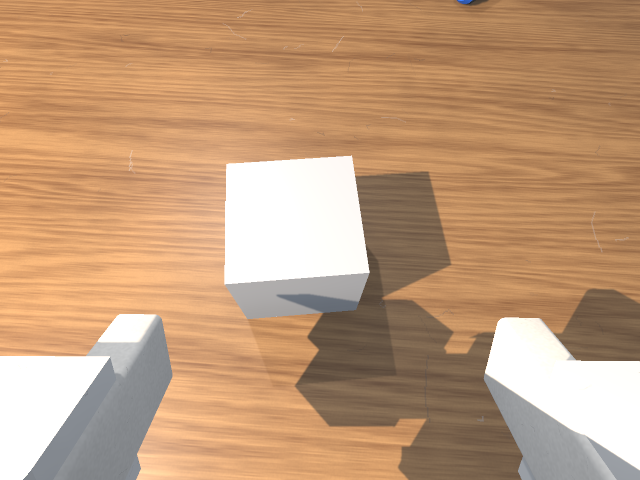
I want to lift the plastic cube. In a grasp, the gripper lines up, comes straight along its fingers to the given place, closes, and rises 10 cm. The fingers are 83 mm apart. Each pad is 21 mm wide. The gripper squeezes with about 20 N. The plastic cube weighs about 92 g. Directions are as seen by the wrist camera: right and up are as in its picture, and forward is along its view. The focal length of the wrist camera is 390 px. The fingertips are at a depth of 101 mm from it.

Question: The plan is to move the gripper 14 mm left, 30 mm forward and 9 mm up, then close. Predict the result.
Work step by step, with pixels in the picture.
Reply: Open fingertips: (162, 296) and (409, 299)
Their height above the table: 39 mm
Way in: clear.
The fingers overlap it by 3 mm from their tips.
They meet a corner or a slope.
That's too steep for friction to hold.
Answer: It slips out as the fingers close.

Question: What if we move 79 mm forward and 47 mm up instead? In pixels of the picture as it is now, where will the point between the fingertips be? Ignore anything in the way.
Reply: (325, 199)

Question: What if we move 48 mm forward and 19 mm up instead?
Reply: (326, 264)

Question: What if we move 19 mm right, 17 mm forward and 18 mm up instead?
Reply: (390, 272)
